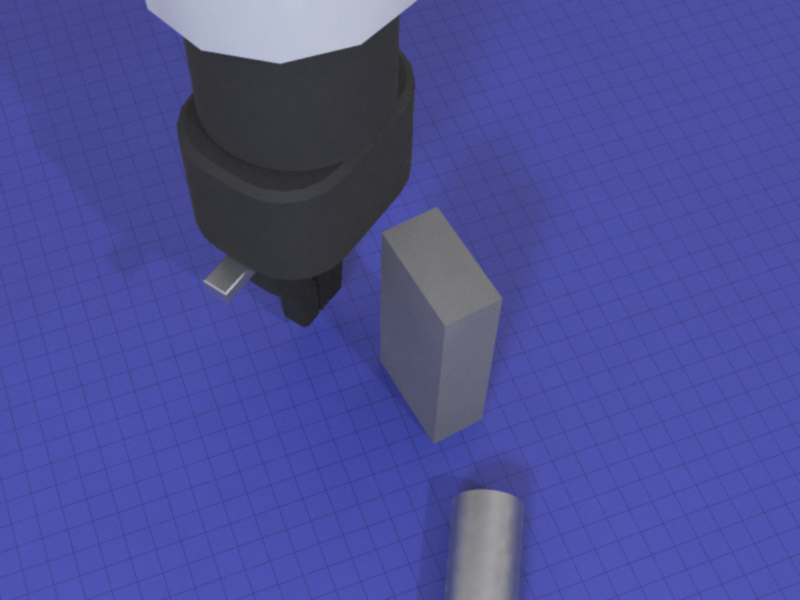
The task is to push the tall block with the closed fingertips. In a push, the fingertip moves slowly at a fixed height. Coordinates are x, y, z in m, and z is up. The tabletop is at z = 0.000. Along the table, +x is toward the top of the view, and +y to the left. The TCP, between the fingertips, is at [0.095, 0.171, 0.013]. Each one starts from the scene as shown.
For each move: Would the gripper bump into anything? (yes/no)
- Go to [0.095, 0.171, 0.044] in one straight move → no
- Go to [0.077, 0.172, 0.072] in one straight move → no
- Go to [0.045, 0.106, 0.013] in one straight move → yes
